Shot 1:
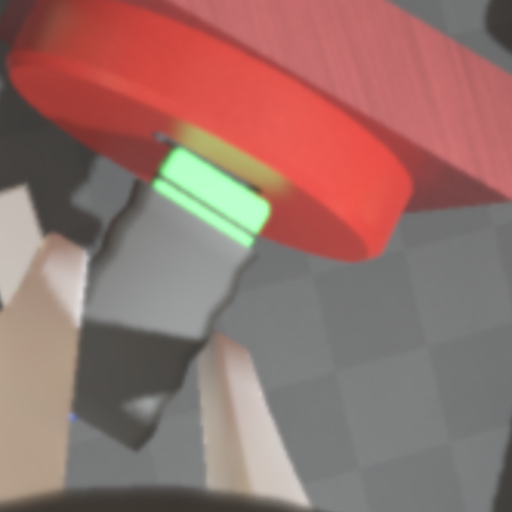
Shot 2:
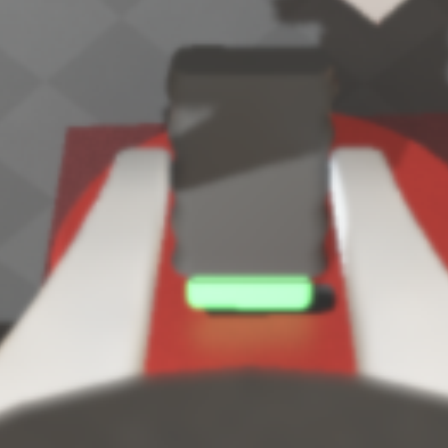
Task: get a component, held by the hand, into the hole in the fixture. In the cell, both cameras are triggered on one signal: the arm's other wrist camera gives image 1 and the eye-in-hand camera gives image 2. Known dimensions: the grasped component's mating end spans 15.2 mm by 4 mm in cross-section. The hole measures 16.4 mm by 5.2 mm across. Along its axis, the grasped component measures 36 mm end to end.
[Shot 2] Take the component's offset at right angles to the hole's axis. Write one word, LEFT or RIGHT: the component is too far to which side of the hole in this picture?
LEFT
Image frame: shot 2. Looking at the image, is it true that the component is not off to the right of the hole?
Yes
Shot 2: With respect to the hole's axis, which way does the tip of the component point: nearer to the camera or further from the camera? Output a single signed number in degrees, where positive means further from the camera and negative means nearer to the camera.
-1
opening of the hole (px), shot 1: (207, 163)
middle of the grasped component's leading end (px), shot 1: (221, 177)
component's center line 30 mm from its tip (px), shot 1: (102, 376)
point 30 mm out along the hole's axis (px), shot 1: (101, 369)
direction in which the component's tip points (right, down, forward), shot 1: [0.51, -0.85, 0.11]
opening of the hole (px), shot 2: (269, 300)
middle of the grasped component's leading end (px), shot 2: (249, 295)
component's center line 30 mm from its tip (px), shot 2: (251, 104)
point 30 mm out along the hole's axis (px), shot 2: (257, 111)
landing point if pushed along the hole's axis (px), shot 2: (249, 300)
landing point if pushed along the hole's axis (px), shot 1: (223, 172)
